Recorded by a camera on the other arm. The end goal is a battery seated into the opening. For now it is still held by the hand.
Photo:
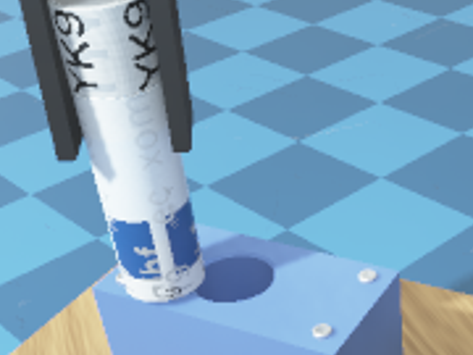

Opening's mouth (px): (233, 276)
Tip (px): (165, 279)
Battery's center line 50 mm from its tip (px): (115, 69)
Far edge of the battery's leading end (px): (162, 258)
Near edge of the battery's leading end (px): (169, 301)
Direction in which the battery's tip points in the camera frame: [0.05, 0.78, 0.63]
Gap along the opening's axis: 2 mm
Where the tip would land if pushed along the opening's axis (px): (166, 284)
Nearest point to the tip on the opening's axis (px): (232, 270)
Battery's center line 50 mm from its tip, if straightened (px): (115, 69)
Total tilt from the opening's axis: 0°
